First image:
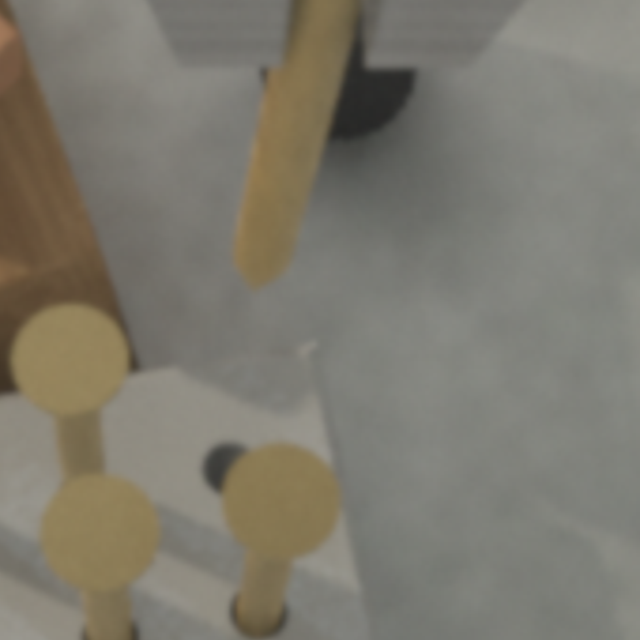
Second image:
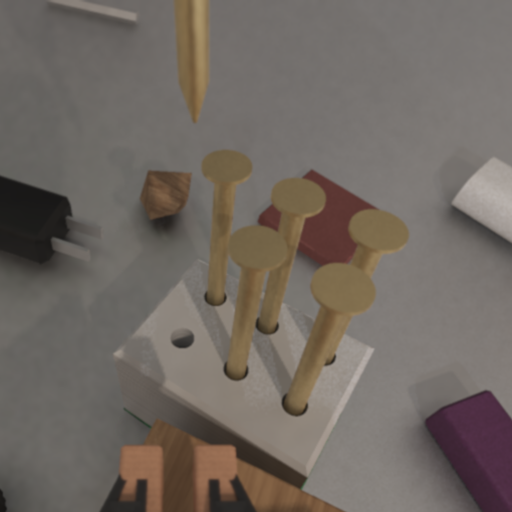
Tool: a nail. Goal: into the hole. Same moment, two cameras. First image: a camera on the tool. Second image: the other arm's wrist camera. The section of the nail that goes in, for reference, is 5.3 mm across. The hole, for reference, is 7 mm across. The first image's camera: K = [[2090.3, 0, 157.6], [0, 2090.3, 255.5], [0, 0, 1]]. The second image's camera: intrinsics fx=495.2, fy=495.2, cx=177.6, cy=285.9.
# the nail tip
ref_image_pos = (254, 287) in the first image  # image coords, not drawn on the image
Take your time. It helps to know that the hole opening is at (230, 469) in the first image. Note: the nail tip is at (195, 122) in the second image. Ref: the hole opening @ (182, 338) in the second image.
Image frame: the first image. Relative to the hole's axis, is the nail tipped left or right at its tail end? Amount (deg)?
right, 3°
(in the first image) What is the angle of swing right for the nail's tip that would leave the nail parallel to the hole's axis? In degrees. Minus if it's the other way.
+3
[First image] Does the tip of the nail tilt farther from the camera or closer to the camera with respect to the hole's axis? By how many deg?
closer, 1°
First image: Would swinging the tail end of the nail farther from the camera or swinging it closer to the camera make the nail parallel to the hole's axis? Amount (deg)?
closer, 1°
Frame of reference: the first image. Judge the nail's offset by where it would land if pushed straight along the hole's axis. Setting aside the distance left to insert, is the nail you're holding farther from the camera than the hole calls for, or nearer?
Nearer
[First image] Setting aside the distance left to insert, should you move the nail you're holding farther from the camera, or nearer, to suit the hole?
Farther
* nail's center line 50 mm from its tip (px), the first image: (318, 16)
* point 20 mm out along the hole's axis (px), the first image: (236, 420)
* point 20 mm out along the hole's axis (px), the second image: (182, 296)
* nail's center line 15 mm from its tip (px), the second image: (192, 37)
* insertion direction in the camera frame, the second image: [0.01, 0.62, 0.79]
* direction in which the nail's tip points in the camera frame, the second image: [0.05, 0.63, 0.77]
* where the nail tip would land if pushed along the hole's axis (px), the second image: (190, 331)
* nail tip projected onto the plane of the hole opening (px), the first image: (229, 494)
